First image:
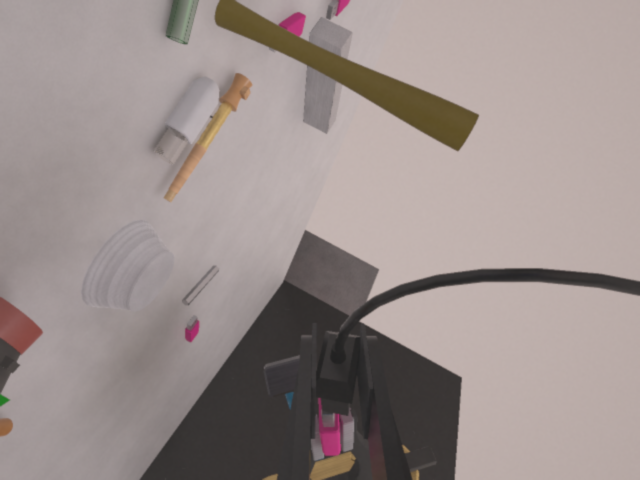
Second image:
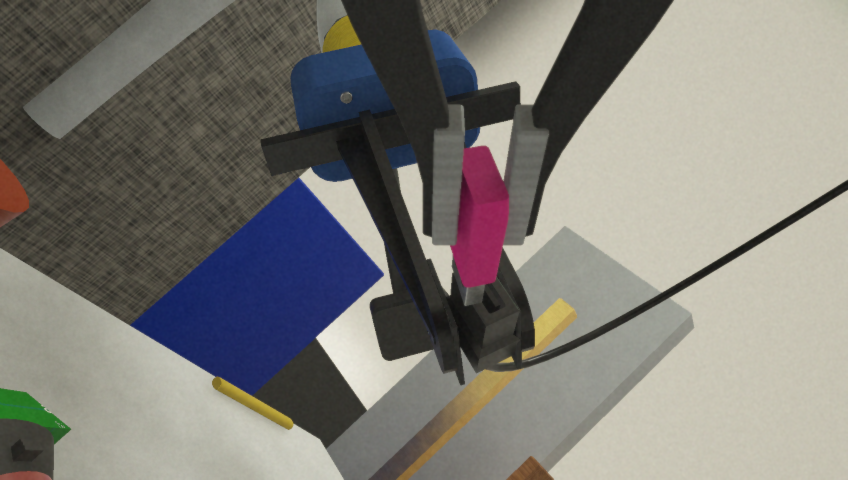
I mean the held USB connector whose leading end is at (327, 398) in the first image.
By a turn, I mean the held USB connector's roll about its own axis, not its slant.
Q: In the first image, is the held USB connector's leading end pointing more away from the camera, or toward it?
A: Toward
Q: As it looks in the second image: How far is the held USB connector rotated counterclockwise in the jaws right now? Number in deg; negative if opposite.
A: 14.2
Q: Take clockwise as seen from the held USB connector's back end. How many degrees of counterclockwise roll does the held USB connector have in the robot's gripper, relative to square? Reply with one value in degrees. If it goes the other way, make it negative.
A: 14.2
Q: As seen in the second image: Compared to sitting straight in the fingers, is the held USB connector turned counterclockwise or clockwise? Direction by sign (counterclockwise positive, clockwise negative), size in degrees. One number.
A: 14.2
